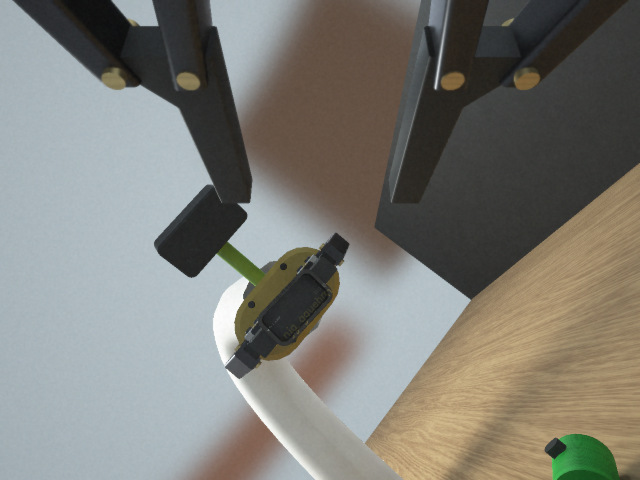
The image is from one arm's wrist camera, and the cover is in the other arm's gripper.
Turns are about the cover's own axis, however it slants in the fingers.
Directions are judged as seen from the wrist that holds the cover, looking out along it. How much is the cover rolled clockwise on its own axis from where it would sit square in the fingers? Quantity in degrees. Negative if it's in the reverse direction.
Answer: -4.1
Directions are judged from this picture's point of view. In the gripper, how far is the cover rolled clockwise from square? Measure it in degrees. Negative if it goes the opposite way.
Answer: +4.1
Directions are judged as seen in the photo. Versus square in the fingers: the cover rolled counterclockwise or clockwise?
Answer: Clockwise
